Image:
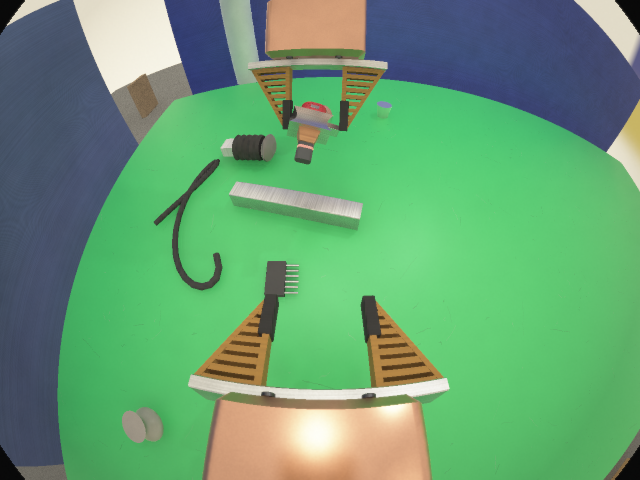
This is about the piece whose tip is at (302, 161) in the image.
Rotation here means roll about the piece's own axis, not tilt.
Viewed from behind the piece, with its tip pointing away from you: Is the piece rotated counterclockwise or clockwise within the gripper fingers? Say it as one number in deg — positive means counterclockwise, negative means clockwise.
17
